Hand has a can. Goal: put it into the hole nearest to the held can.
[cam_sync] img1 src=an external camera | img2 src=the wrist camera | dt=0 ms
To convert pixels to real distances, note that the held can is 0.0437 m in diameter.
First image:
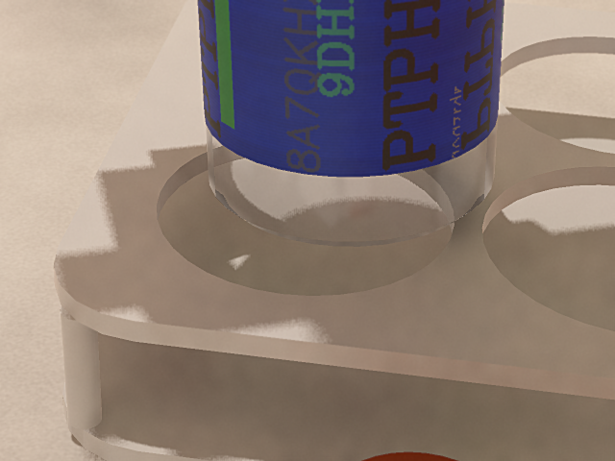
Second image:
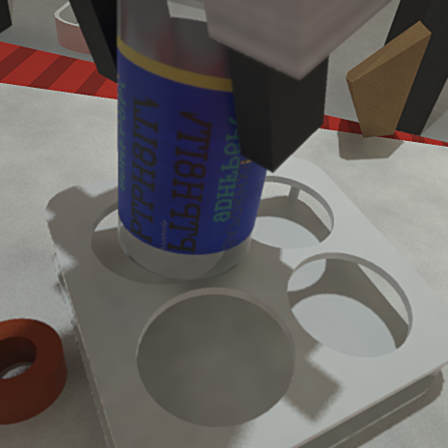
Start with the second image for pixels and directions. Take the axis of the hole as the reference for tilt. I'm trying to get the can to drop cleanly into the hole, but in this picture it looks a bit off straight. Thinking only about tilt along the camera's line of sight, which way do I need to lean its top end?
Toward the camera
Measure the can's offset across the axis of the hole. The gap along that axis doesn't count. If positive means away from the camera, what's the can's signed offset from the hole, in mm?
-3 mm
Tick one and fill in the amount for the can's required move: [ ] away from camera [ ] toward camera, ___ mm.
Away from camera, 3 mm
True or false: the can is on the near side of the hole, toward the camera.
True
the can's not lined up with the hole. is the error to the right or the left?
to the right
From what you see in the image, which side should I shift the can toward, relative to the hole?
The left
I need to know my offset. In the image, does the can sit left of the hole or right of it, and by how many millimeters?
Right of it, 8 mm
